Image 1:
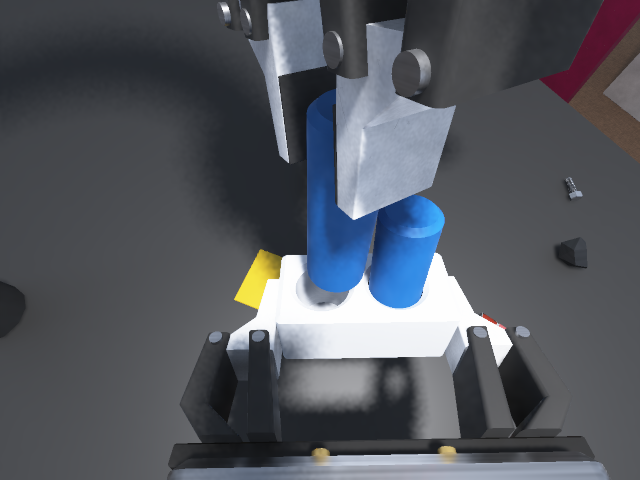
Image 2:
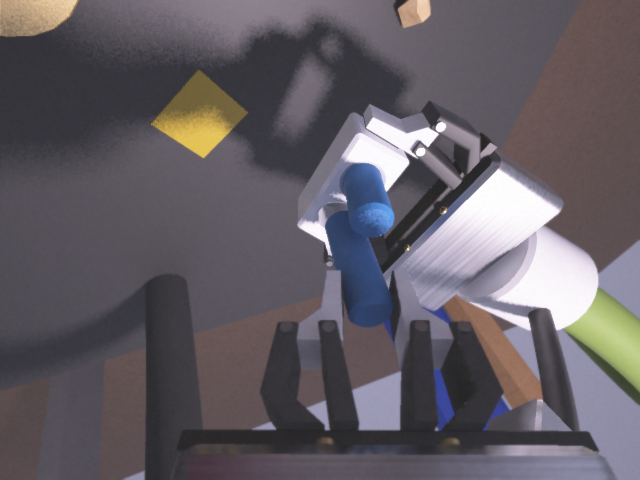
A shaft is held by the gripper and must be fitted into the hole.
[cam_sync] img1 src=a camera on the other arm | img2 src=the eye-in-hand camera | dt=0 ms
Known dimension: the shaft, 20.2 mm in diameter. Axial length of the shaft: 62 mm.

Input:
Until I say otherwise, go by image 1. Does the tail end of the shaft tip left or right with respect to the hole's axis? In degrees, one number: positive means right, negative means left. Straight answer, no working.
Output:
3.2
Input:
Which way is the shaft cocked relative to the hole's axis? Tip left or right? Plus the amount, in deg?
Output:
3.2 deg left
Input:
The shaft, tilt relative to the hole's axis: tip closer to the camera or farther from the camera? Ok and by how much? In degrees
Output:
6.2 deg farther
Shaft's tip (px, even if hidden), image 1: (335, 270)
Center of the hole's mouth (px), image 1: (322, 283)
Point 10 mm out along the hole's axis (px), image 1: (321, 266)
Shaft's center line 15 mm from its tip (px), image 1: (338, 244)
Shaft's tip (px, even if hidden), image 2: (342, 223)
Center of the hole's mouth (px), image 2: (335, 219)
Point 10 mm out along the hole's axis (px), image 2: (336, 230)
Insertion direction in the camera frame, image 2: [-0.05, -0.67, 0.74]
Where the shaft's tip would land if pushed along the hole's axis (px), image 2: (341, 213)
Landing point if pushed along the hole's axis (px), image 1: (335, 285)
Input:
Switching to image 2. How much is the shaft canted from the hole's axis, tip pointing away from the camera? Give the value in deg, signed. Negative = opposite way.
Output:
-1.2
